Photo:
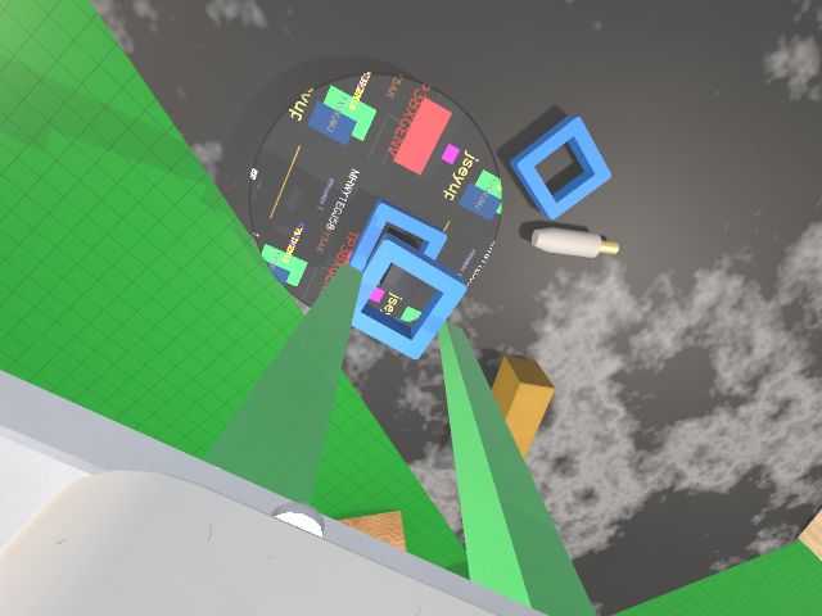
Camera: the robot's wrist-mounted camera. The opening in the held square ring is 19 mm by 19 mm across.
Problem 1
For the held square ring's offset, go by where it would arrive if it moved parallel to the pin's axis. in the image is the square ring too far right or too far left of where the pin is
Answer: too far left
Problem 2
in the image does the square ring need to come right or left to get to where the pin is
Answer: right
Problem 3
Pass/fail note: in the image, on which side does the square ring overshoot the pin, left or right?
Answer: Left
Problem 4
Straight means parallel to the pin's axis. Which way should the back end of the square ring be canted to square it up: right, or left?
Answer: It should be canted right.
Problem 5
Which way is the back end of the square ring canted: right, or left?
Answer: It's canted left.
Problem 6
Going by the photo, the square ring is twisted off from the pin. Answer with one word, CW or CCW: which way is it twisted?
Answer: CW
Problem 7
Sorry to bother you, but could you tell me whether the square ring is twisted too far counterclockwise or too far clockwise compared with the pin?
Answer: Clockwise
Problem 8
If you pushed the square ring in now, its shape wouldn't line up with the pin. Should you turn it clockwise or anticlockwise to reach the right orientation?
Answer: Turn it anticlockwise.
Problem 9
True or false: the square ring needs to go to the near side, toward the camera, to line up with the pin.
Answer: True
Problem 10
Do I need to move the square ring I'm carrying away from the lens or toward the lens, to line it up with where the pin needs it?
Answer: I need to move it toward the lens.
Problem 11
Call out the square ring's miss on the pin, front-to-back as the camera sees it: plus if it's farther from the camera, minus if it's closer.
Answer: +3.3 mm
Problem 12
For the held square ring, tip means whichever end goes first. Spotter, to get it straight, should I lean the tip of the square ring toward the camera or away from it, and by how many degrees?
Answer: Toward the camera, 4°
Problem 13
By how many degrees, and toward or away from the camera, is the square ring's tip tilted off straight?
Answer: 4 degrees, away from the camera.
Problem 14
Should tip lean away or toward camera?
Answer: toward
